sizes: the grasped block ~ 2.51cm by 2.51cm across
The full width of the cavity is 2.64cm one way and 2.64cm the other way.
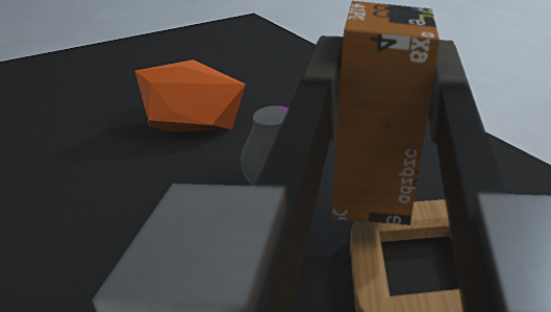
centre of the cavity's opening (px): (423, 253)
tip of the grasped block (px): (372, 195)
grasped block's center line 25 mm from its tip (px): (379, 134)
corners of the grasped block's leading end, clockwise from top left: (340, 169), (407, 175), (410, 226), (331, 219)
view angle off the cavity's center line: 44 degrees
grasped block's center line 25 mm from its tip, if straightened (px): (374, 133)
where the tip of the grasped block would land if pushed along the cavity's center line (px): (371, 225)
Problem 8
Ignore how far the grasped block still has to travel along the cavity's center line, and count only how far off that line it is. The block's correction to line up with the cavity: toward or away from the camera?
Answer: Toward
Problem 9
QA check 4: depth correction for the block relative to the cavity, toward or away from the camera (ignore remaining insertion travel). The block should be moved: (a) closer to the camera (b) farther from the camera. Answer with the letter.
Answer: a
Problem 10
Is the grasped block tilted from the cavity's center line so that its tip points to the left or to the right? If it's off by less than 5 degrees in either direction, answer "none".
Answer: none
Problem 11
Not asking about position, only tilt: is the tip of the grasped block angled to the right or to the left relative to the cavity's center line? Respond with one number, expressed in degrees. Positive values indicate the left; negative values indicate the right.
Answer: +4
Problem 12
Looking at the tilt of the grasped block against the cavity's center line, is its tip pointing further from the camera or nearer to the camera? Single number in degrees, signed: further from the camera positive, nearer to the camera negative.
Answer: +1
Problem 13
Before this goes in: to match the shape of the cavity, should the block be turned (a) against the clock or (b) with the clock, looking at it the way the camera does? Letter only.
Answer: a
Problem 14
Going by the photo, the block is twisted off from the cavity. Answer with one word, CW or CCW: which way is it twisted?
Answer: CW
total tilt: 4 degrees
